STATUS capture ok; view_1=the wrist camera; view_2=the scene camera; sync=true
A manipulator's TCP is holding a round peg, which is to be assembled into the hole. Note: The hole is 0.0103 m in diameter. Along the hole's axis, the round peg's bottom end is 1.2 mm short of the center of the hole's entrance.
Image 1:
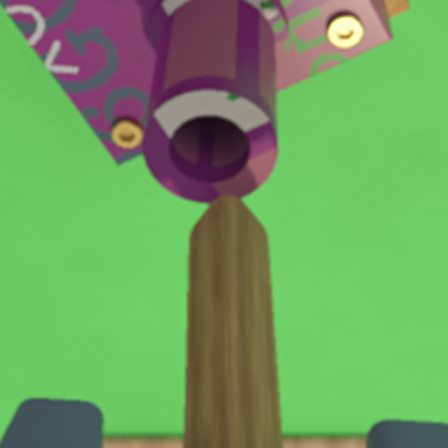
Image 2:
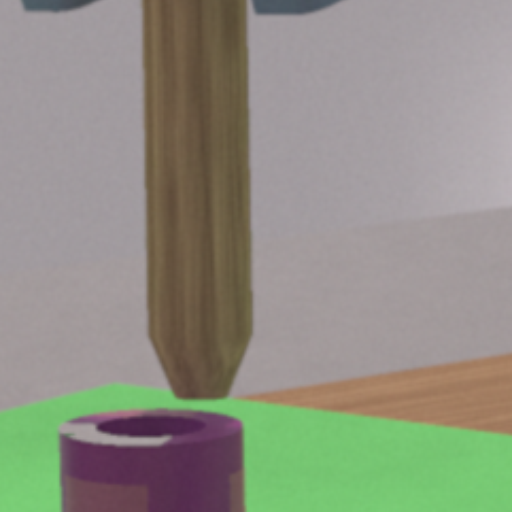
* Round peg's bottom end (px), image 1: (227, 210)
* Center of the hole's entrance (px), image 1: (209, 149)
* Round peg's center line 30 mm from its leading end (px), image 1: (231, 390)
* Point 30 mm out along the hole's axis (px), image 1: (198, 310)
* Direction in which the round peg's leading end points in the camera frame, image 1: [0.09, -0.59, 0.80]
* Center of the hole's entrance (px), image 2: (150, 426)
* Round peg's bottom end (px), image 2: (201, 397)
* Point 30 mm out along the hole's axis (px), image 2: (141, 105)
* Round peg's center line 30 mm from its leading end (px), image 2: (195, 81)
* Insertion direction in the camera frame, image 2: [0.03, 1.00, 0.07]
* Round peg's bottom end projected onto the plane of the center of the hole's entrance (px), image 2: (201, 409)
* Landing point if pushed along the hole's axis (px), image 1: (228, 205)
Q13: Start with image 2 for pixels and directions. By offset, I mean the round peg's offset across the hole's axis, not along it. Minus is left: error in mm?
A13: 5 mm
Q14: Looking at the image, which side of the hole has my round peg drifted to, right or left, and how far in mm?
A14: Right, 5 mm
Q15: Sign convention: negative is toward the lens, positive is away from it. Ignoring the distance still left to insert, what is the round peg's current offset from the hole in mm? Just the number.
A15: 8
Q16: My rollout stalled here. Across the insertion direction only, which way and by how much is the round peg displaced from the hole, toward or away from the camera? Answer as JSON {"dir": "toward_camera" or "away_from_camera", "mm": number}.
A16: {"dir": "away_from_camera", "mm": 8}
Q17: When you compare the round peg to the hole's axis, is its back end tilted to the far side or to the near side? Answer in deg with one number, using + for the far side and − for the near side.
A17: 3
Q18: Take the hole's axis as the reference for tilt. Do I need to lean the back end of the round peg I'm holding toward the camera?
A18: Yes.
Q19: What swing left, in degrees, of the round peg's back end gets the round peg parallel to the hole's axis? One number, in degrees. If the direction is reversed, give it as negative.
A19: 1
